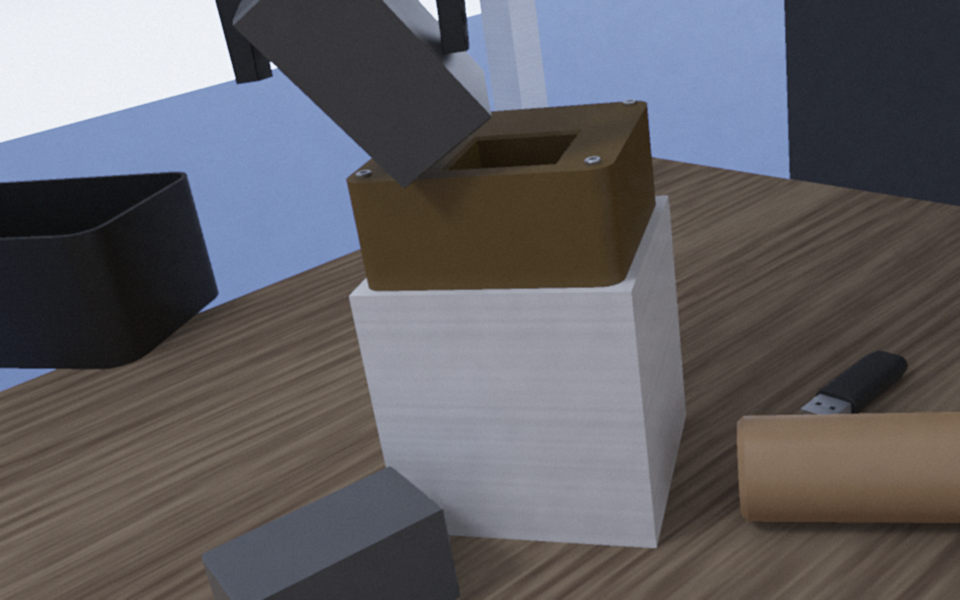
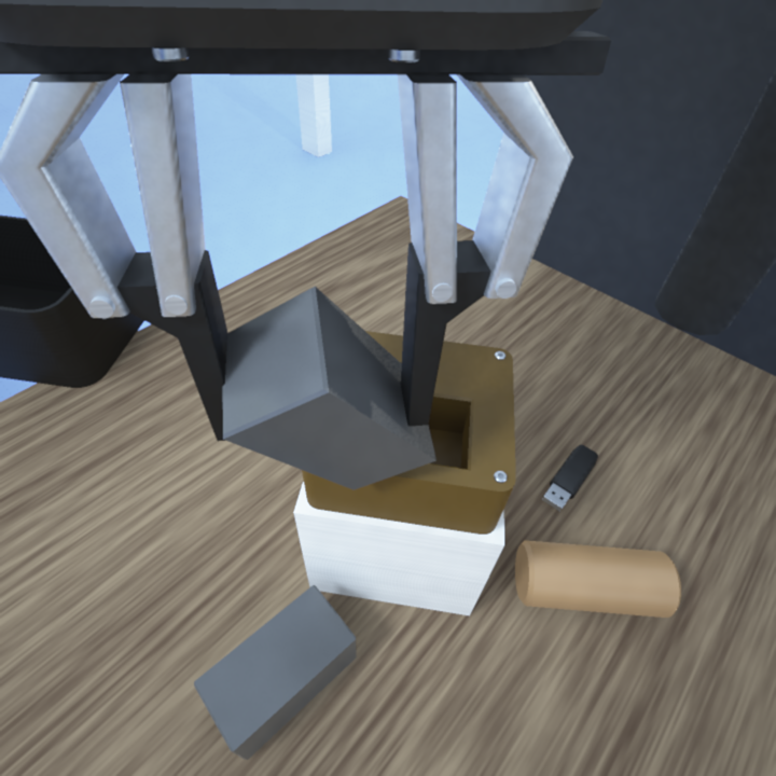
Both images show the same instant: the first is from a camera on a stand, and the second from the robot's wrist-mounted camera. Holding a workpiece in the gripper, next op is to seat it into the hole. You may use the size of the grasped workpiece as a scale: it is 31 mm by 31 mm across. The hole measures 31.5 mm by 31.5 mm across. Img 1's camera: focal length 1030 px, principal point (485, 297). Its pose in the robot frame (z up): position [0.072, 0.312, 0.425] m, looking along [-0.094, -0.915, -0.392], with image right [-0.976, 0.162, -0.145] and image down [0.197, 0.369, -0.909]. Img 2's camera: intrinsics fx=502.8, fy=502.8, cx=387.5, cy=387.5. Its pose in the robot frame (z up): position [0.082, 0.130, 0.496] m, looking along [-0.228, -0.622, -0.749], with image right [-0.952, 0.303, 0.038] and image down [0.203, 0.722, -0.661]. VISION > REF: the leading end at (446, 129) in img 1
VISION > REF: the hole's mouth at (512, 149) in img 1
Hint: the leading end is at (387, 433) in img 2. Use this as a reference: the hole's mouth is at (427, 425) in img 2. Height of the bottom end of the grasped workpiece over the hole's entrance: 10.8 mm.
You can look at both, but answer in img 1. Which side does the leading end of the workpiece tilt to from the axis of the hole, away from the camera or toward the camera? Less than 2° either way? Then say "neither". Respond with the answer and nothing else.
away

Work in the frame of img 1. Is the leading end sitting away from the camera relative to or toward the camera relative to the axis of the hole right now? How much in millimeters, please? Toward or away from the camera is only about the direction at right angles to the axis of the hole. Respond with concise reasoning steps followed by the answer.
Img 1: leading end at (446, 129), hole at (512, 149)
Img 2: leading end at (387, 433), hole at (427, 425)
Let g be the gap along the axis, d the offset away from img 1's camera, and s the offset to the right in img 1
s ≈ -17.5 mm
In img 1 it looks 7.9 mm out along the axis: 0.96 g + 0.26 d + 0.01 s = 7.9
In img 2 it looks -4.9 mm out along the axis: 0.61 g + 0.74 d + 0.28 s = -4.9
Solving: g = 10.8 mm, d = -8.9 mm
=> toward, 8.9 mm

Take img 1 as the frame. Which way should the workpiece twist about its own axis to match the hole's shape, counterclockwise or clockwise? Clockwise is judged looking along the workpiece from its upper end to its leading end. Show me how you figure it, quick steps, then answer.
Across its leading end, its midline runs from (407, 162) to (487, 96)
Matched to the hole, that would run from (408, 155) to (486, 103)
So it's rolled about 16° counterclockwise
=> clockwise

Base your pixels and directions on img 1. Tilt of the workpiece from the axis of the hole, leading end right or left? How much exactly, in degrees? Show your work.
Leading end at (446, 129)
30 mm back along its center line: (370, 51)
If it were straight, that would be at (428, 19)
The difference has a component of 62.1 px left
At about 3.81 px/mm, that's 62.1 / 3.81 = 16.3 mm
Its upper end leans asin(16.3 / 30) = 33° that way, so its leading end points right
=> right, 33°

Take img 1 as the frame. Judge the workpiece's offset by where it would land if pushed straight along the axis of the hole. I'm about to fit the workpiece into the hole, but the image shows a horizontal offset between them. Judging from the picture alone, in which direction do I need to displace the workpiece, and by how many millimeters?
Right, 17.5 mm.

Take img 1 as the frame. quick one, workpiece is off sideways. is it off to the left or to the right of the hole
to the left
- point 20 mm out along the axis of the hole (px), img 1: (503, 80)
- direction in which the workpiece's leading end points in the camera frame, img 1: [0.65, 0.61, 0.46]
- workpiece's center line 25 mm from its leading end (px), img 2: (347, 409)
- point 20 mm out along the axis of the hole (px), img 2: (433, 390)
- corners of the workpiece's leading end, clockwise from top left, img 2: (345, 411), (416, 381), (434, 459), (356, 487)
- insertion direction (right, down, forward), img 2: [-0.04, 0.66, 0.75]
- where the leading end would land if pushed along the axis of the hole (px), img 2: (385, 451)
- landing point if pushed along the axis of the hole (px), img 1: (452, 167)
